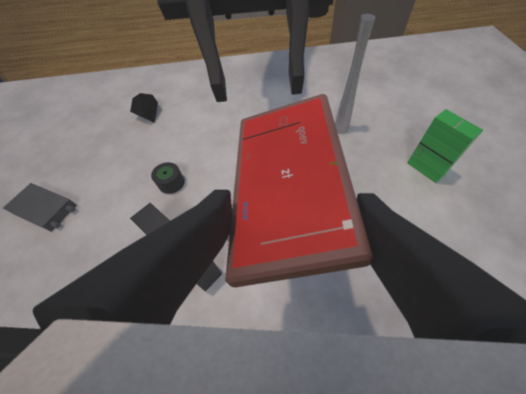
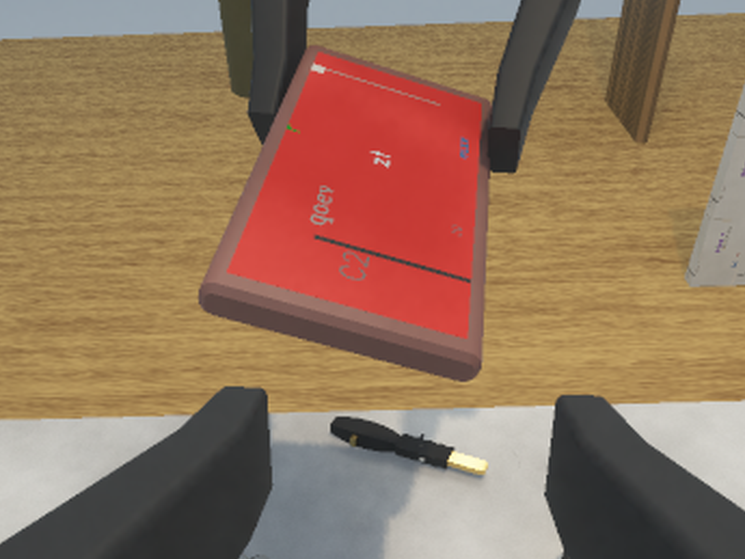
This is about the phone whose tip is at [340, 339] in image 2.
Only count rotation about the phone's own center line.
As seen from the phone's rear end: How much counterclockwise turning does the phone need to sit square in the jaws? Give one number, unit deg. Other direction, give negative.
-16.5
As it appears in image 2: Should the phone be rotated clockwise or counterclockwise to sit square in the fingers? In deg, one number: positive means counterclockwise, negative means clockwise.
16.5
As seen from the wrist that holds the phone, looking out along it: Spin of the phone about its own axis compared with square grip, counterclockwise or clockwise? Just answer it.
Counterclockwise
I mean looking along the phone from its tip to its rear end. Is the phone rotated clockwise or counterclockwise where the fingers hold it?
Clockwise
